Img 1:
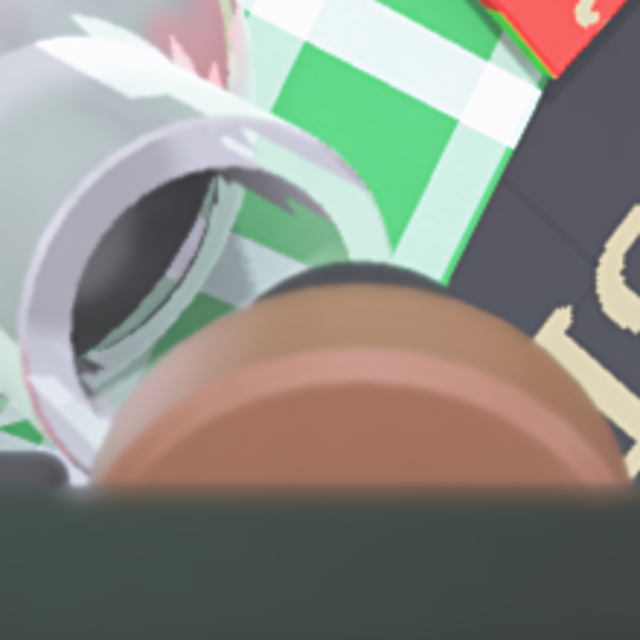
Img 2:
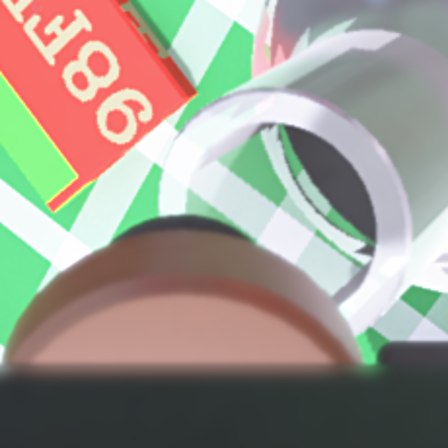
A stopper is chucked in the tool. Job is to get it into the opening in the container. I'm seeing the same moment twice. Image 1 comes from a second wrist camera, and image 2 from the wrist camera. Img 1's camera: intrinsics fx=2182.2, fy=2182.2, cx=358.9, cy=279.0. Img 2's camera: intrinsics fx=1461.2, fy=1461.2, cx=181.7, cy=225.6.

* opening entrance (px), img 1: [216, 316]
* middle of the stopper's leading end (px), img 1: [359, 403]
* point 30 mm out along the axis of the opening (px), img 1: [459, 492]
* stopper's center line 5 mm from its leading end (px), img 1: [359, 440]
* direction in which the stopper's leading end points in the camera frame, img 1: [0.00, -0.32, 0.95]
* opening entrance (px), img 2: [278, 222]
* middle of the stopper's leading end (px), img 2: [182, 309]
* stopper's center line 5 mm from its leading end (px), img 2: [182, 334]
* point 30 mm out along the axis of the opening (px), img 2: [114, 348]
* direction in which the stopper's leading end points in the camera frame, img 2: [0.00, -0.32, 0.95]
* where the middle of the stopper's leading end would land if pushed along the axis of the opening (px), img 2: [278, 233]
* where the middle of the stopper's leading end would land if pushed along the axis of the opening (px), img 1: [215, 300]
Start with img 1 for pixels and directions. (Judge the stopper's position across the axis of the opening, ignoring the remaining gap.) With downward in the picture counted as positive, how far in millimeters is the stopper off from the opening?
-1.0 mm
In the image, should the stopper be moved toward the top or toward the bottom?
Bottom
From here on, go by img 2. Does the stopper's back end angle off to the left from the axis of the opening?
no
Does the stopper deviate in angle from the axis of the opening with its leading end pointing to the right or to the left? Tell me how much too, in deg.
left, 27°
